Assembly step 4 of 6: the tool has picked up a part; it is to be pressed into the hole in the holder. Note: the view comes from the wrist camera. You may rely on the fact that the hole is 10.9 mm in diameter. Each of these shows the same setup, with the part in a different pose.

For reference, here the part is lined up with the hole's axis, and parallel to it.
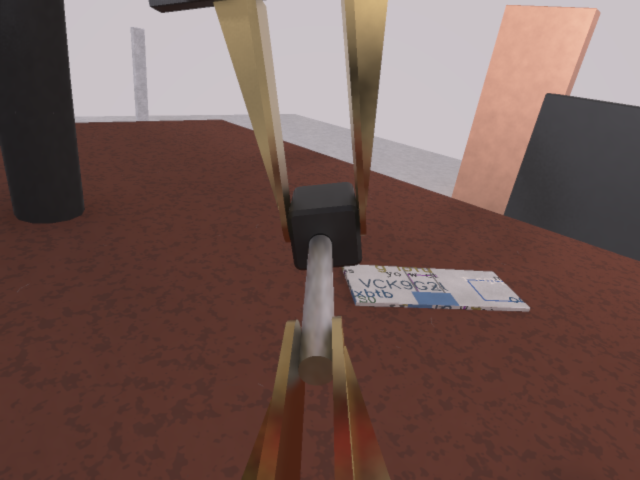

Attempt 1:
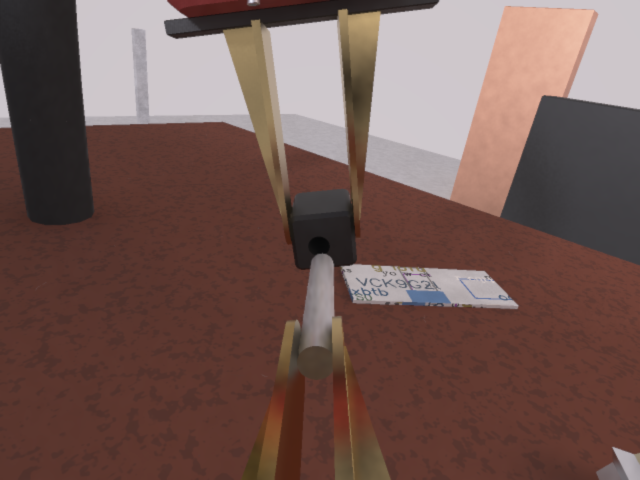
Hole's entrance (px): (318, 246)
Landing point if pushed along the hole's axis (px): (322, 247)
